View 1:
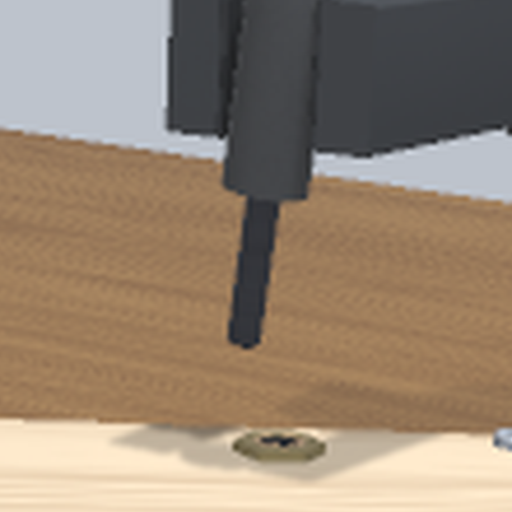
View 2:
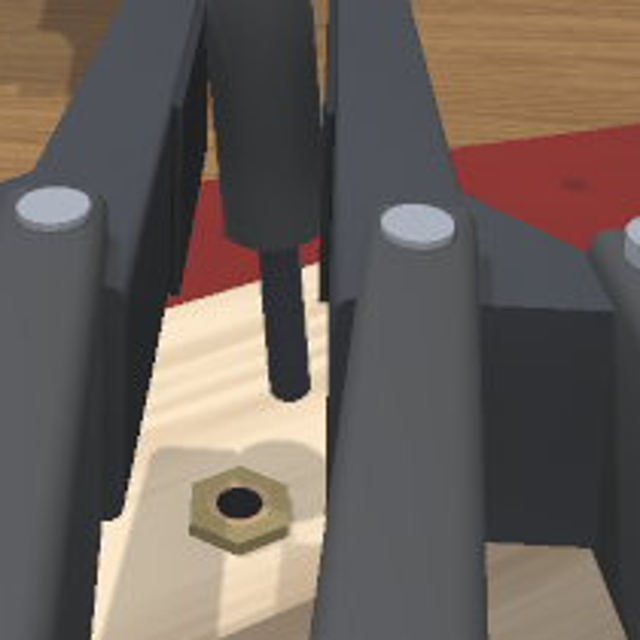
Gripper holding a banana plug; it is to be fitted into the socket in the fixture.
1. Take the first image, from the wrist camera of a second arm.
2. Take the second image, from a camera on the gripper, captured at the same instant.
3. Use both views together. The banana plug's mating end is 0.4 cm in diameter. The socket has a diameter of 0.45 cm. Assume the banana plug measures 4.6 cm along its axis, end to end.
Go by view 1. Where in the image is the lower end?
(243, 344)

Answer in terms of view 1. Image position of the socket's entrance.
(280, 441)

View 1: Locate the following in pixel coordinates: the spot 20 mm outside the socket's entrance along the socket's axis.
(288, 269)

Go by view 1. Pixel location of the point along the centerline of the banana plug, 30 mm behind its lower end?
(279, 83)

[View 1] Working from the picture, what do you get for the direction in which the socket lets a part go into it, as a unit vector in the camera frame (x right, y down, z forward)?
[-0.04, 0.93, 0.38]

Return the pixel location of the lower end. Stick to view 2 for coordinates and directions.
(290, 393)

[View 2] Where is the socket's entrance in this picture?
(239, 503)

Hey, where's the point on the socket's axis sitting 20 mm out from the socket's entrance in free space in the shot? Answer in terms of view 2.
(244, 317)

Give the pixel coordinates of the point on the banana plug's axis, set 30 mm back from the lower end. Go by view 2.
(266, 103)

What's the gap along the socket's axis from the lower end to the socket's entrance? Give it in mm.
11 mm

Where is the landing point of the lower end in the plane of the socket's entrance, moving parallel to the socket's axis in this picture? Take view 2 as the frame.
(287, 493)

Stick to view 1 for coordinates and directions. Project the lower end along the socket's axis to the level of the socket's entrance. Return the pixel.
(238, 437)

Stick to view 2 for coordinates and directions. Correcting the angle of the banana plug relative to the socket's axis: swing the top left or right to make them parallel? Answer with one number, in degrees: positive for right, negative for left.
6

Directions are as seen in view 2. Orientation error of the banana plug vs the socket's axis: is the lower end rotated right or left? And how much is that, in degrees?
right, 6°

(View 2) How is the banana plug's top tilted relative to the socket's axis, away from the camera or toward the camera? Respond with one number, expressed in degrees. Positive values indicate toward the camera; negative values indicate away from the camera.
0

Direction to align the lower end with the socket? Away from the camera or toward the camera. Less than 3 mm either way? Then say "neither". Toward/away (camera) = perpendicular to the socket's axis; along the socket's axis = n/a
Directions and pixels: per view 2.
neither

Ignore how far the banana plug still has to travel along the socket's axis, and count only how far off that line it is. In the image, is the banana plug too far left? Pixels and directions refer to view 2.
No

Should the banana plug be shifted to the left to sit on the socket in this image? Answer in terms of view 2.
Yes
